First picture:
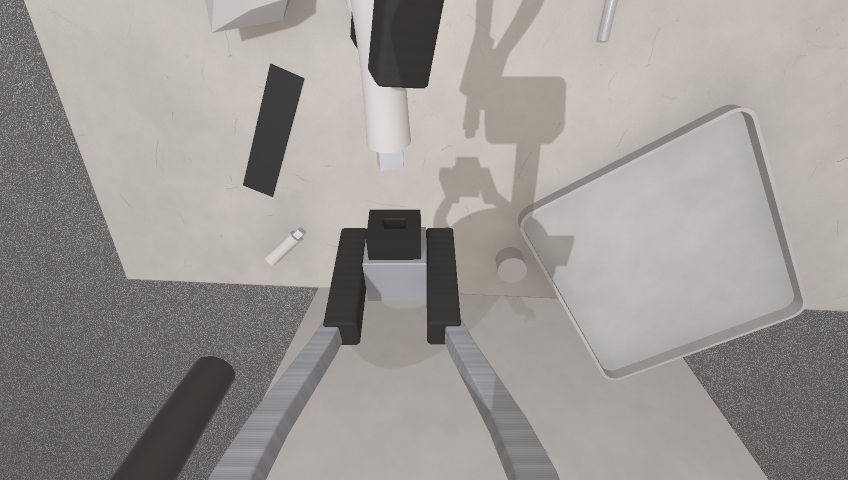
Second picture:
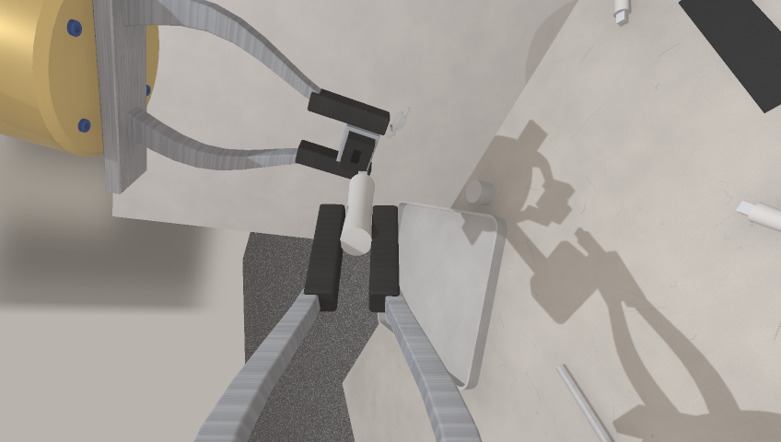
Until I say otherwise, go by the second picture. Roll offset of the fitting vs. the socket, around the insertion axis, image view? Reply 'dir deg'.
ccw 18

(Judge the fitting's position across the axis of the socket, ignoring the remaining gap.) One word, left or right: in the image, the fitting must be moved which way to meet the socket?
left

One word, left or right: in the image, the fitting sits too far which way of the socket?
right

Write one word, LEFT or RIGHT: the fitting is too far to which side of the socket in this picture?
RIGHT
